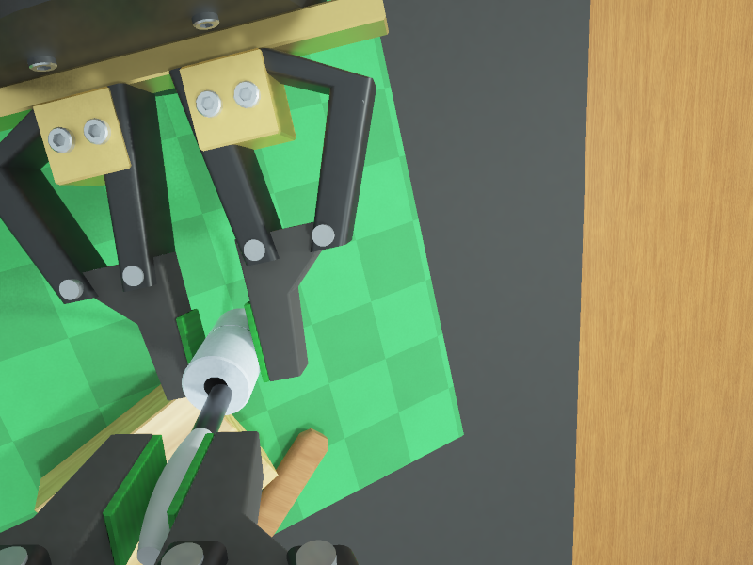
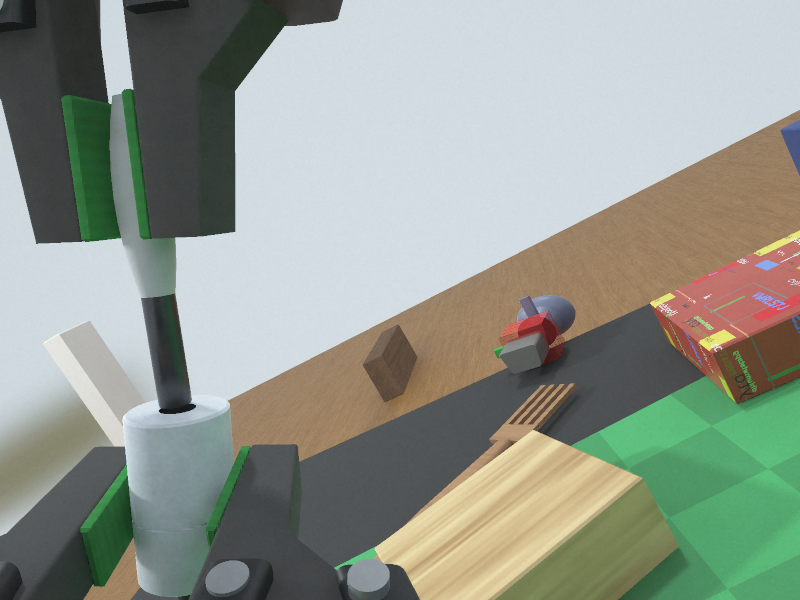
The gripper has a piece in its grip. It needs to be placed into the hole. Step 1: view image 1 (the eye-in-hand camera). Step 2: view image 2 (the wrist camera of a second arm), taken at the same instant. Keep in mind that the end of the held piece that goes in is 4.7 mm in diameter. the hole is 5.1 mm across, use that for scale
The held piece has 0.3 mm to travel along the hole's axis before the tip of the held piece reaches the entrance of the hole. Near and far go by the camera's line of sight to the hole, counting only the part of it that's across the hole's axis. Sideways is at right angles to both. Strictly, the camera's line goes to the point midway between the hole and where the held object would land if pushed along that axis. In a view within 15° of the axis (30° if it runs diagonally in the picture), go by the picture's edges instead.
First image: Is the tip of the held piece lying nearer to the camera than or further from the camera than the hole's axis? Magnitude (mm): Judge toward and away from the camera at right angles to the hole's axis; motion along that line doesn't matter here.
Further, 1 mm
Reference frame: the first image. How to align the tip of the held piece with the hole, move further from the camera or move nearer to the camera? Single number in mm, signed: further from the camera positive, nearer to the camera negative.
-1
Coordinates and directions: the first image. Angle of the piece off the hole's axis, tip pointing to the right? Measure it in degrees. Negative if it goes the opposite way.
-1
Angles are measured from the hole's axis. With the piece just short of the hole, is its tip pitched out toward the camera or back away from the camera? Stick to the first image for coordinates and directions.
Back away from the camera
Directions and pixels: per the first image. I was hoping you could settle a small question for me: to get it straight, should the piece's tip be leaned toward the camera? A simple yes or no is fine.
Yes
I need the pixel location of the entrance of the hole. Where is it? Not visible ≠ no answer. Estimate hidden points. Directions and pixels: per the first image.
(215, 387)
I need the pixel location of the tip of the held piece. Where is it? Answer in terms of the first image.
(221, 393)
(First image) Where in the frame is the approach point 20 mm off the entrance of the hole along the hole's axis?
(184, 448)
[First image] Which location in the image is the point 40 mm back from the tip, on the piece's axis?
(158, 535)
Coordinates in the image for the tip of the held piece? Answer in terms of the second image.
(175, 403)
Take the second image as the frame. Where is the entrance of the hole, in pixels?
(177, 408)
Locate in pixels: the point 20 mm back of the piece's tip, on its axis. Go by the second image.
(154, 269)
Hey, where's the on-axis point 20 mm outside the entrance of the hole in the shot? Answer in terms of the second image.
(166, 271)
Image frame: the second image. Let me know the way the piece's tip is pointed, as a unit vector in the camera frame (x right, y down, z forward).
[0.09, 0.98, 0.16]
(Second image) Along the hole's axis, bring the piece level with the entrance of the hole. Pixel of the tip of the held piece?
(175, 405)
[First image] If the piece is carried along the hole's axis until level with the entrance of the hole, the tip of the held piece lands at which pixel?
(222, 392)
